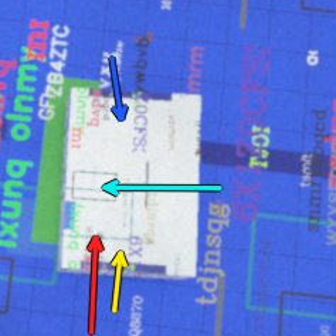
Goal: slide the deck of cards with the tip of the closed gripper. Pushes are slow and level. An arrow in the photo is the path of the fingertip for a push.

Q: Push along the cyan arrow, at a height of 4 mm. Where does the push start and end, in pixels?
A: From (219, 188) to (105, 187)

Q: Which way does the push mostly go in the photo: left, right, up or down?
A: left

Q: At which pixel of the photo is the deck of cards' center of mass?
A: (127, 185)

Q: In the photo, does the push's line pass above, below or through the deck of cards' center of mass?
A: Through it

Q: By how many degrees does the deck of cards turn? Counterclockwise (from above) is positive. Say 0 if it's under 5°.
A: 0
